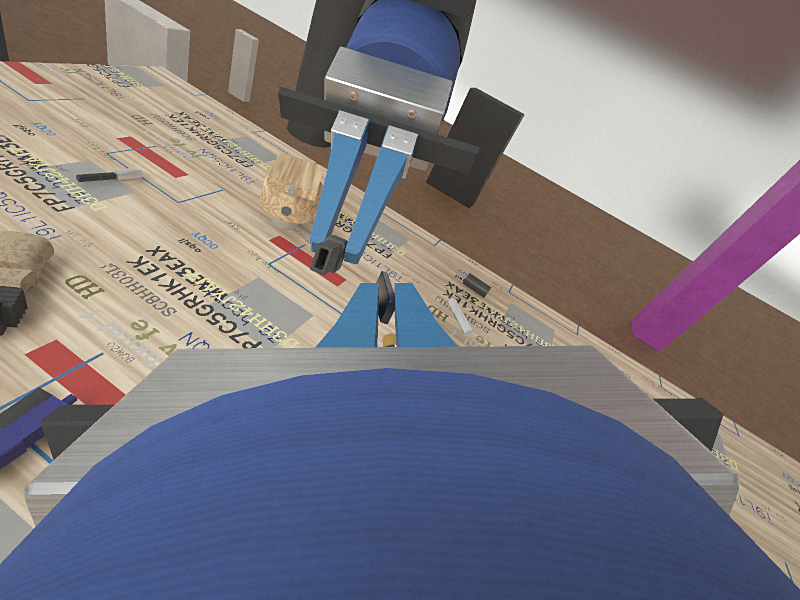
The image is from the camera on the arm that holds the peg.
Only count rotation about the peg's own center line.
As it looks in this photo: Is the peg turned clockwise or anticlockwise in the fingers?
Clockwise
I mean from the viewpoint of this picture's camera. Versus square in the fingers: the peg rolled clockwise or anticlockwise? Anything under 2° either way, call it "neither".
Clockwise
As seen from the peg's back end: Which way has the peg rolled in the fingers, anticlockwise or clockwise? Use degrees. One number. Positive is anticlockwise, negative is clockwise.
-26
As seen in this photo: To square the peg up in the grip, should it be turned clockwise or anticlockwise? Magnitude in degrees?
26° anticlockwise
